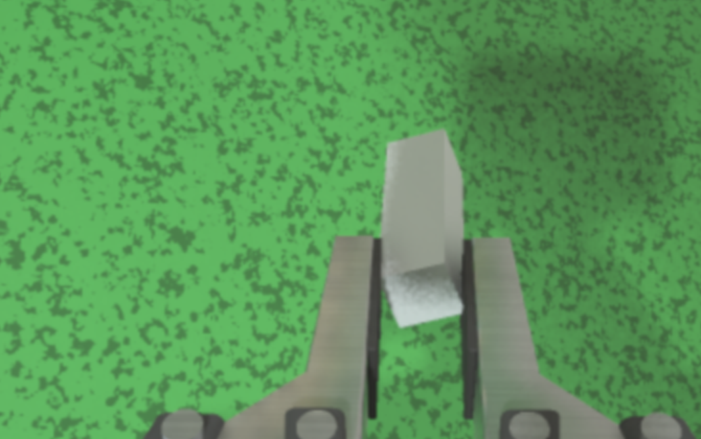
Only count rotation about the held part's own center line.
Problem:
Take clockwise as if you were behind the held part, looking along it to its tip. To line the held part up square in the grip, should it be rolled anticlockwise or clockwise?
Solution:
clockwise
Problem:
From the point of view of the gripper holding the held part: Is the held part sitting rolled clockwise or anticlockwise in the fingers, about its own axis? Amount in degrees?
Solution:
20° anticlockwise
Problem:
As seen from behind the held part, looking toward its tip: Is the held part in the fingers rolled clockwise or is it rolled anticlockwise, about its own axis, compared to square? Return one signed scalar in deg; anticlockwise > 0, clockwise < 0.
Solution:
+20
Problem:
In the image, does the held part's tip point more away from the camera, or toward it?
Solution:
away
